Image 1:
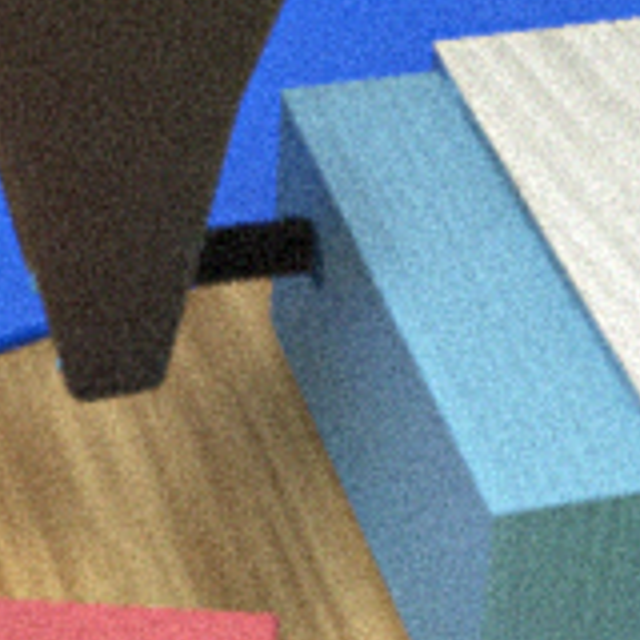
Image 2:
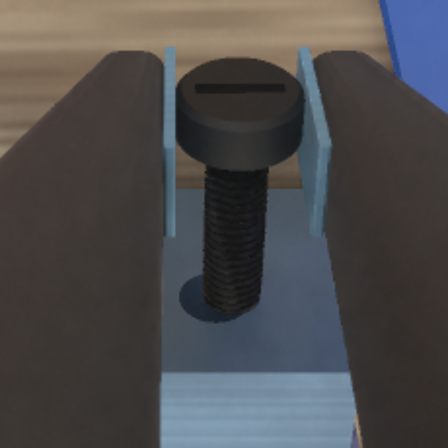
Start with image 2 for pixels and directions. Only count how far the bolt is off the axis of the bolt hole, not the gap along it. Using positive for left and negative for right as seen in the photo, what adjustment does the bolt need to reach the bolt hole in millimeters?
+1.7 mm
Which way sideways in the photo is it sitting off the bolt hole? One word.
right
